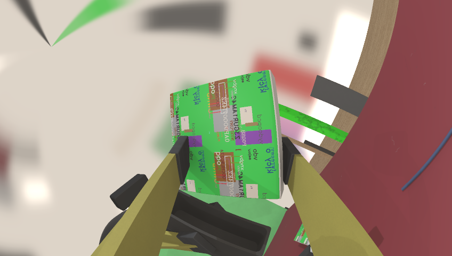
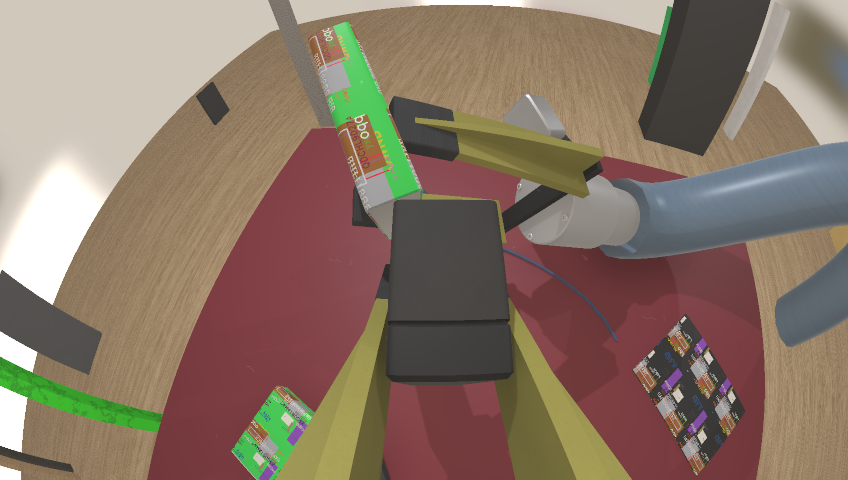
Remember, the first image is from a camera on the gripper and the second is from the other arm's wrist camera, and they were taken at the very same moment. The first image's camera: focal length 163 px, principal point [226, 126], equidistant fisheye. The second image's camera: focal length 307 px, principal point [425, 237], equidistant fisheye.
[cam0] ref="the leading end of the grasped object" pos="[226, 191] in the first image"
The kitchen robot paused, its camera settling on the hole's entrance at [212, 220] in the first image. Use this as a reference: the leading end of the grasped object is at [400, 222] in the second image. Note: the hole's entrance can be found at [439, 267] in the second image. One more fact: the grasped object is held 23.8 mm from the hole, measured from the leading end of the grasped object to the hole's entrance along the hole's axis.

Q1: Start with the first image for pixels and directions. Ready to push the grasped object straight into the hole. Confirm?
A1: Not yet. Swing the grasped object's tail end 12° right and 29° closer to the camera, pivoting on its leading end. Turn it 2° counterclockwise, as seen from its tail end. Shift the grasped object 0.85 cm left and 1.55 cm closer to the camera. Then guide it straight in.
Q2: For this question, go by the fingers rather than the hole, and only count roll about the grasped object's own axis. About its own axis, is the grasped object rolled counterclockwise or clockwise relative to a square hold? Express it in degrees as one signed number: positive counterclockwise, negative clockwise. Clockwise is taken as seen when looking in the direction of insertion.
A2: -26
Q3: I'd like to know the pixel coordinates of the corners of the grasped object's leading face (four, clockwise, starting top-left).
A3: [177, 189], [190, 183], [283, 188], [280, 199]
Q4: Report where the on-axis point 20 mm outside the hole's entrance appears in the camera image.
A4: [213, 207]
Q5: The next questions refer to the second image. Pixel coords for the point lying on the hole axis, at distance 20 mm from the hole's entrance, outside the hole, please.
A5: [438, 226]
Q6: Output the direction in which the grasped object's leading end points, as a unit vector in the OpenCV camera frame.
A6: [0.37, 0.92, -0.09]
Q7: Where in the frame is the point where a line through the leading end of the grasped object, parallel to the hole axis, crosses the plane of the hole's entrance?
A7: [398, 269]
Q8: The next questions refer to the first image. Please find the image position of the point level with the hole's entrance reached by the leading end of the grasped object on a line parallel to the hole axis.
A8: [223, 207]
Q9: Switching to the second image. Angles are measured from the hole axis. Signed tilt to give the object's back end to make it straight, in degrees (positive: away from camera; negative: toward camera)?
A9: +22°
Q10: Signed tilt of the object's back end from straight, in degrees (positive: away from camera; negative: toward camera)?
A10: -22°
